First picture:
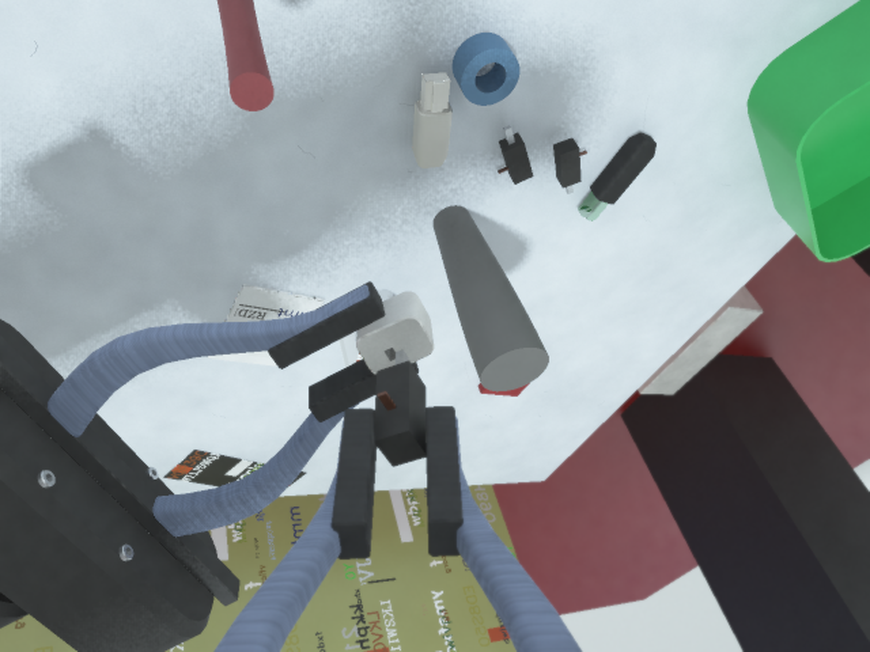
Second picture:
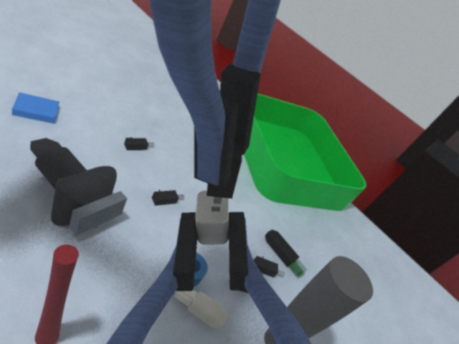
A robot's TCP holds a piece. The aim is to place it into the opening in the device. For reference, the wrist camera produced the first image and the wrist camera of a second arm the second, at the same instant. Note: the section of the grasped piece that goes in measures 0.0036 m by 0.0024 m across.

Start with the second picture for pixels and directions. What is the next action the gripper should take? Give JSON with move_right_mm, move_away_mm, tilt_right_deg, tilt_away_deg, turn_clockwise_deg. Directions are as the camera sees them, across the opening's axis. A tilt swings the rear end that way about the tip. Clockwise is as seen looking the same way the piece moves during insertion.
{"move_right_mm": -0.8, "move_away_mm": -3.1, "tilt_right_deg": -8, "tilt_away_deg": 7, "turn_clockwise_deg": -2}

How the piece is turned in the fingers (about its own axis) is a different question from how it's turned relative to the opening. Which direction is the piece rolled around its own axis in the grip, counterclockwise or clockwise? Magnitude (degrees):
Can't tell exactly from this view: probably between 13.0 deg counterclockwise and 43.0 deg counterclockwise. A closer look or another angle would help.

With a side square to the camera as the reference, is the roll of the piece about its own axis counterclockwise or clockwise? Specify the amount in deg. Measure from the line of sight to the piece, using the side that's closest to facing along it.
Unclear from this view: probably between 28.0 deg clockwise and 11.0 deg counterclockwise. I'd look again from closer, or from another side.
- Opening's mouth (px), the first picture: (391, 354)
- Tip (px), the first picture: (402, 354)
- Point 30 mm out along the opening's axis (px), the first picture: (392, 418)
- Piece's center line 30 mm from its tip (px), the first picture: (400, 435)
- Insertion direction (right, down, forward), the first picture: [-0.07, -0.50, 0.86]
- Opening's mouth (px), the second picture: (215, 209)
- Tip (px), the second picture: (217, 201)
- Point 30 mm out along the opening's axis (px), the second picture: (213, 159)
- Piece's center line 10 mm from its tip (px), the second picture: (219, 188)
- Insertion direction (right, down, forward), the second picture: [0.00, 0.74, 0.68]
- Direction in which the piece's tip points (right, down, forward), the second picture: [-0.15, 0.65, 0.75]
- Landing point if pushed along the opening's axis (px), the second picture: (217, 203)
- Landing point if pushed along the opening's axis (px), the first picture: (402, 351)
